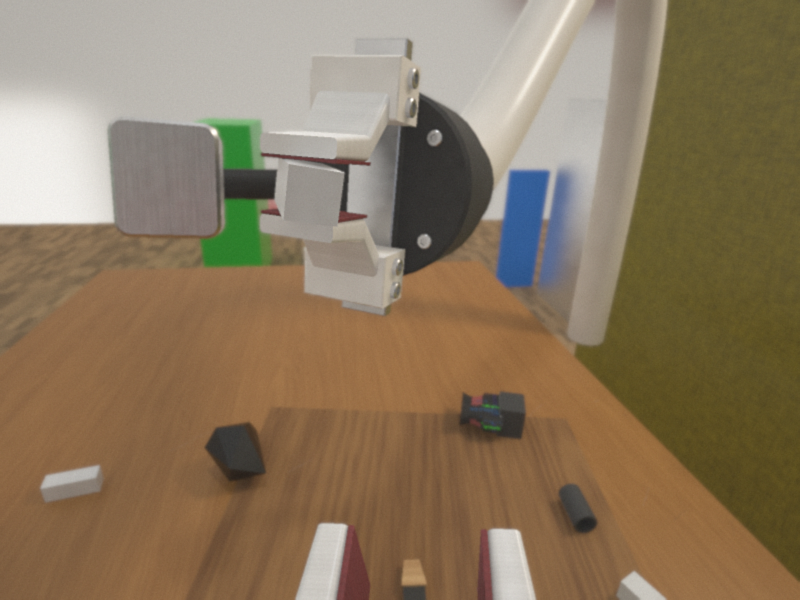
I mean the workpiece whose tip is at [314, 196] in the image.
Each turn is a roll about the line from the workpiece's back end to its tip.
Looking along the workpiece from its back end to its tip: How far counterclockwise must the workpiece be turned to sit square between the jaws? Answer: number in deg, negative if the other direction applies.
-4
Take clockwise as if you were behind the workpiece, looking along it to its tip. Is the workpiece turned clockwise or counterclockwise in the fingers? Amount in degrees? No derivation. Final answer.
counterclockwise, 4°
